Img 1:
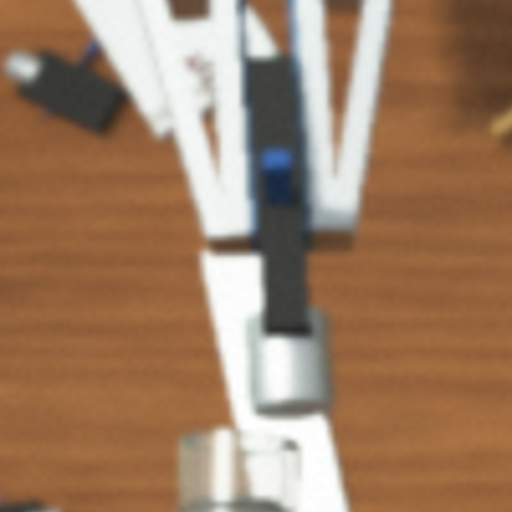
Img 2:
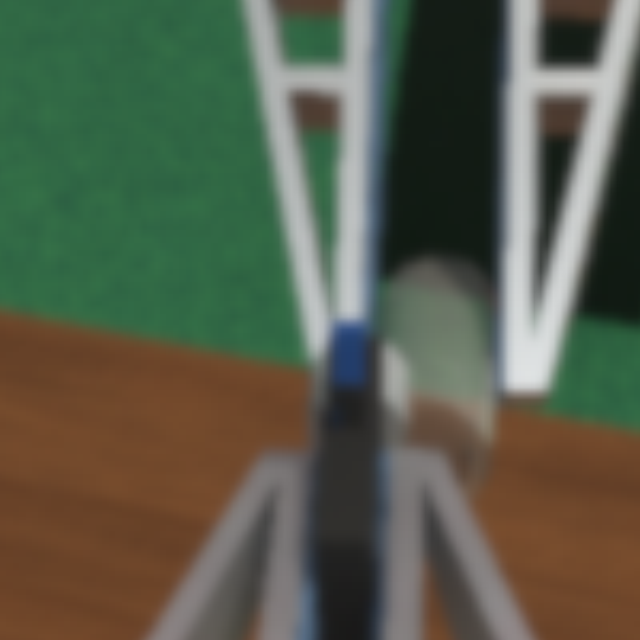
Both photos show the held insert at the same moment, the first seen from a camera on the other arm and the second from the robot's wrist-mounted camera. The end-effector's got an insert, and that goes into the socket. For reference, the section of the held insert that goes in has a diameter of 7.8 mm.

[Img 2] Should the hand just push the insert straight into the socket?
No. Tilt the insert's tail end 4.8° left and 2.6° towards the camera, pivoting on its tip. Move the insert 6 mm right and 8 mm away from the camera. Then guide it straight in.
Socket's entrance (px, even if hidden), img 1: (240, 443)
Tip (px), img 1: (291, 411)
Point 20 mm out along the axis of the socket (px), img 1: (245, 240)
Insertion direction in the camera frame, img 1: [-0.02, 0.97, -0.24]
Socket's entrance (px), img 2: (421, 458)
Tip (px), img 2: (359, 374)
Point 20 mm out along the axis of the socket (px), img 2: (400, 595)
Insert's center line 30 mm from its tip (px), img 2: (347, 604)
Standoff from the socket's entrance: 1 mm
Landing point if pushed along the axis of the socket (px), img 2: (360, 366)
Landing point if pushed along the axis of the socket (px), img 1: (291, 424)

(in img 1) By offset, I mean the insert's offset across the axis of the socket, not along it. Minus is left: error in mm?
5 mm

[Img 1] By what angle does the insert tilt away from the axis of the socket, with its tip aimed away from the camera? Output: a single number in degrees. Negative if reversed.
-3.5

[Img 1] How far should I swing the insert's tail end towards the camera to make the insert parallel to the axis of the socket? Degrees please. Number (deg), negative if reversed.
3.5
